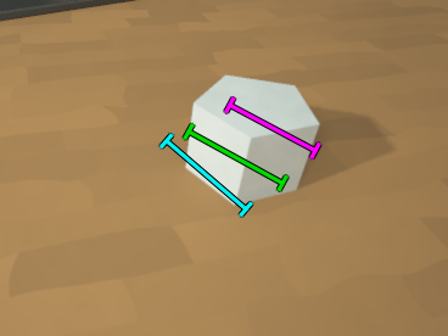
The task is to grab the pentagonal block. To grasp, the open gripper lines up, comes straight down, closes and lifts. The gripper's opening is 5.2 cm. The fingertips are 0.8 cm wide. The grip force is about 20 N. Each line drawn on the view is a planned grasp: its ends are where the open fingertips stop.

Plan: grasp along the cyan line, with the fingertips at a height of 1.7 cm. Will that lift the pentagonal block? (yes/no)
no
